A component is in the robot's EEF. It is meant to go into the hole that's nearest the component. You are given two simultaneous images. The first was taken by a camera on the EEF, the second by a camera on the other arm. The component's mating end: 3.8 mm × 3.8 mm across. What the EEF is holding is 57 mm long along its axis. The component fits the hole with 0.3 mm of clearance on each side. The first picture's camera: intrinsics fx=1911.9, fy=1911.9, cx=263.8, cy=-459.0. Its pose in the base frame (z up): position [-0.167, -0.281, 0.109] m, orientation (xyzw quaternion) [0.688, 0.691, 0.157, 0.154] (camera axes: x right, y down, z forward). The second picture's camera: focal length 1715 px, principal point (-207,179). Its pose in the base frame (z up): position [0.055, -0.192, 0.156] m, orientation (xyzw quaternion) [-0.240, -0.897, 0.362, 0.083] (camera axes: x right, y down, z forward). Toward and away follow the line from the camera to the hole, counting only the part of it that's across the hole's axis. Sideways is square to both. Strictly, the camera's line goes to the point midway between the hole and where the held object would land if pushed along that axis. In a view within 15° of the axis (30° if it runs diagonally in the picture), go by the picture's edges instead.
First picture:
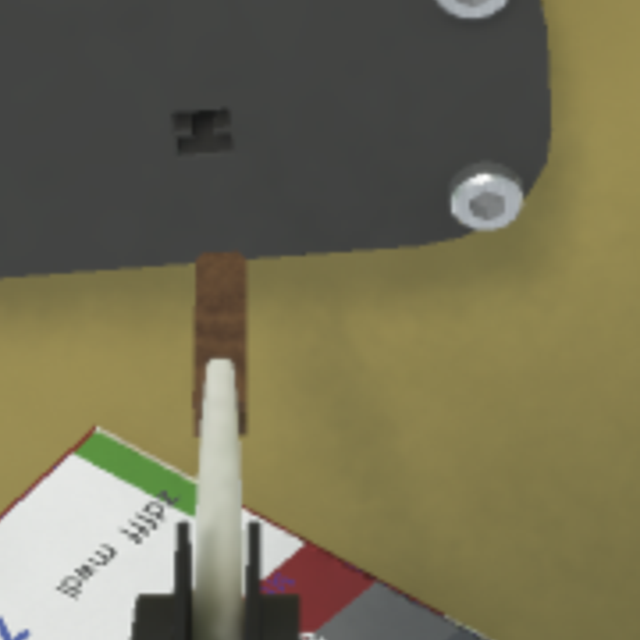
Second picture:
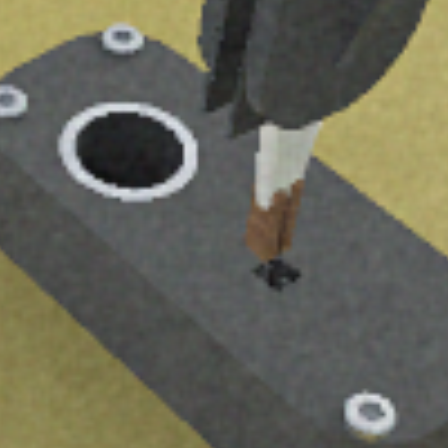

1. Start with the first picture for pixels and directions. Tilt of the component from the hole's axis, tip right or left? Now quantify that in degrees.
1° left

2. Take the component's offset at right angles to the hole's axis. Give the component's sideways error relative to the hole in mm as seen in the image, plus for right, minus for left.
+1.7 mm

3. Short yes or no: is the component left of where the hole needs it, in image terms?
No

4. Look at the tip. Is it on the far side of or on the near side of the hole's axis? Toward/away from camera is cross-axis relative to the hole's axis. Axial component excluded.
Far side

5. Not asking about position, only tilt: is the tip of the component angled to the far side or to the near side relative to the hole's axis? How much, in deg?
4° to the near side
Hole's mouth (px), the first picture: (203,133)
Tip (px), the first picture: (221,263)
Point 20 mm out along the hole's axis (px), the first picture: (196,340)
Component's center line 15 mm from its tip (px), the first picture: (220,443)
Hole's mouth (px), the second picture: (277,272)
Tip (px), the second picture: (265,251)
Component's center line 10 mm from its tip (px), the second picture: (276,197)
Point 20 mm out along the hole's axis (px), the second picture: (308,159)
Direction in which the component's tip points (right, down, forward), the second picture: [0.08, 0.65, 0.75]
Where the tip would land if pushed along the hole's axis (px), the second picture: (253,296)
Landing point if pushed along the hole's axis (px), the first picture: (223,182)

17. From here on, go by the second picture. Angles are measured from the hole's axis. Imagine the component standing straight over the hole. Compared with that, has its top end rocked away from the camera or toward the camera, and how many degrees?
Toward the camera, 4 degrees.

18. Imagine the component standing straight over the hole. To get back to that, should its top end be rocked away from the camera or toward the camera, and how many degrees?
Away from the camera, 4 degrees.

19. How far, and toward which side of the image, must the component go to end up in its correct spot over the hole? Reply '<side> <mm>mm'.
right 2.0mm

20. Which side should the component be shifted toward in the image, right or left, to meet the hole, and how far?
Right, 2.0 mm
